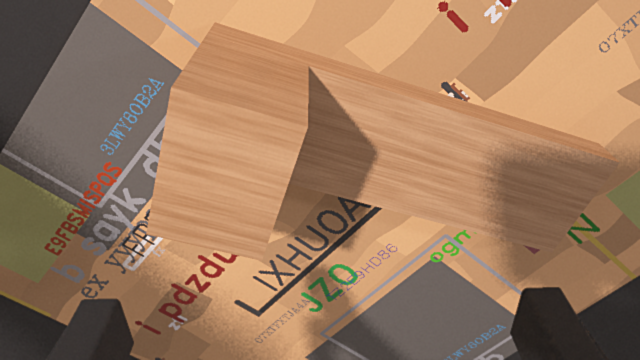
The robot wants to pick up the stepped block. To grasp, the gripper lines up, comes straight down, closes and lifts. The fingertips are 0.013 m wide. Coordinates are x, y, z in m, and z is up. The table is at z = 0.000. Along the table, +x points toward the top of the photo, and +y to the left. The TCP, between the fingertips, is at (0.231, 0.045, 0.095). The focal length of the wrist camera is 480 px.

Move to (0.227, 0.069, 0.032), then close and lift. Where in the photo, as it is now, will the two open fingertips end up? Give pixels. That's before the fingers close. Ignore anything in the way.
(120, 185) and (377, 179)

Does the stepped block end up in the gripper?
Yes

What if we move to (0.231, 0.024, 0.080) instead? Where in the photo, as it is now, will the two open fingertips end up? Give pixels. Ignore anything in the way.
(230, 273) and (575, 264)
